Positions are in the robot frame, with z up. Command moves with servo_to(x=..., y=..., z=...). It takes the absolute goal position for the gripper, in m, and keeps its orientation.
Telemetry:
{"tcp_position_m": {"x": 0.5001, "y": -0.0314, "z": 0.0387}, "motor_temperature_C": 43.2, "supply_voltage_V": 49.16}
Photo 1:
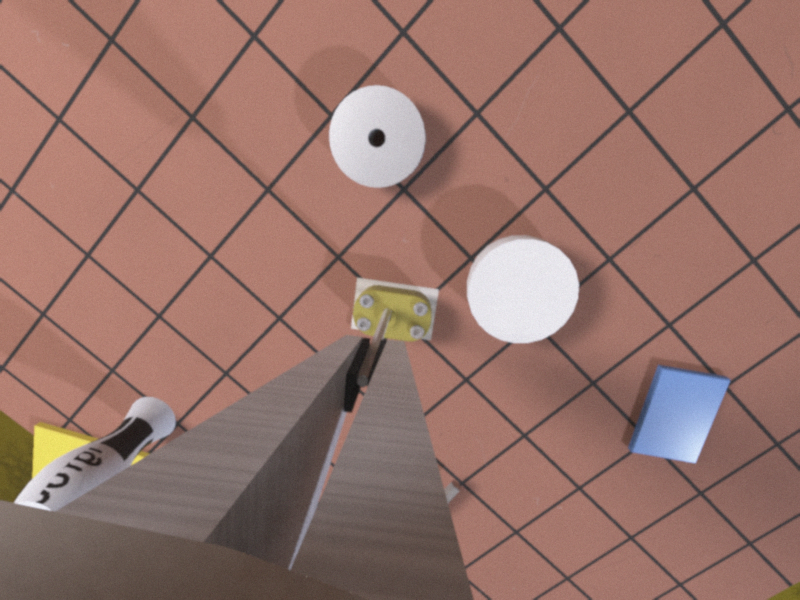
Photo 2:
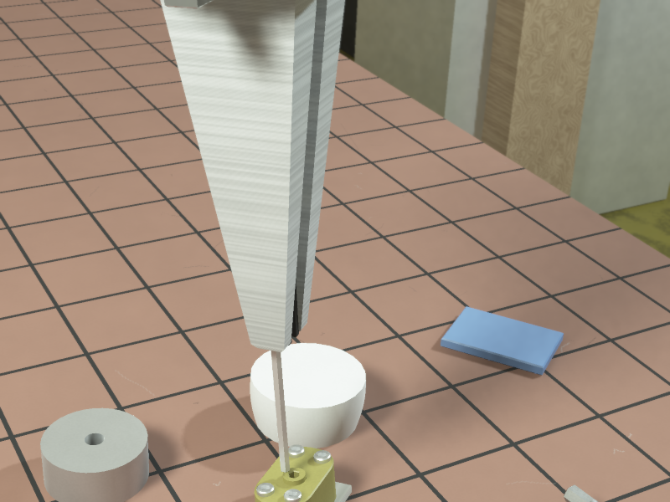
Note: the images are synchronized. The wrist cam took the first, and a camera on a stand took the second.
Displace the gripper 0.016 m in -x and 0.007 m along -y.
servo_to(x=0.4841, y=-0.0384, z=0.0387)
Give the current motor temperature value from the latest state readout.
43.2 C
